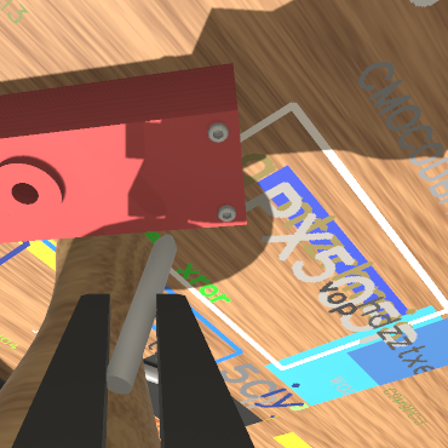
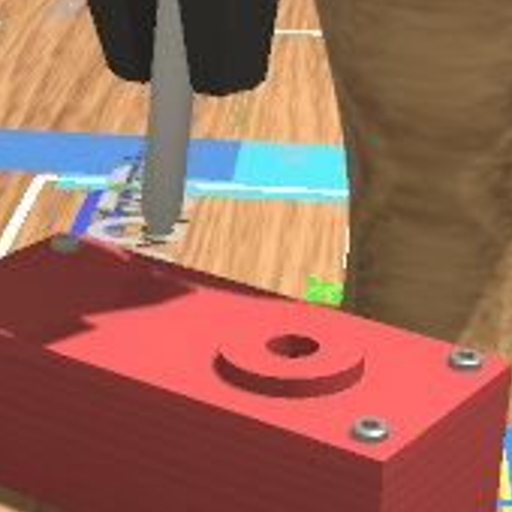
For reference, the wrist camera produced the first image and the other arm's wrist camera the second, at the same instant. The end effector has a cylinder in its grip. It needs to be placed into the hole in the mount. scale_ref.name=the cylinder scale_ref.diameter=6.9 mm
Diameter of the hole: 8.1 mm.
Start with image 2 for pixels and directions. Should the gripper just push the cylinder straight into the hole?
No. Tilt the cylinder's rear end 7° left and 8° away from the camera, pivoting on its tip. Shift the cylinder 20.7 mm right and 38.9 mm towards the camera. Then guide it straight in.
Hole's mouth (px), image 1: (24, 193)
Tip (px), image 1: (168, 237)
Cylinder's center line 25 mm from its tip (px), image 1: (146, 301)
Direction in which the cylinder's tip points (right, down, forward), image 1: [0.28, -0.62, 0.73]
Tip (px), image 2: (158, 232)
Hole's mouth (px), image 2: (292, 346)
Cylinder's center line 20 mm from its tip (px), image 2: (170, 116)
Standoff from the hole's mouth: 2.4 mm
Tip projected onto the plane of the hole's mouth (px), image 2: (159, 246)
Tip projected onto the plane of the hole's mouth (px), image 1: (168, 232)
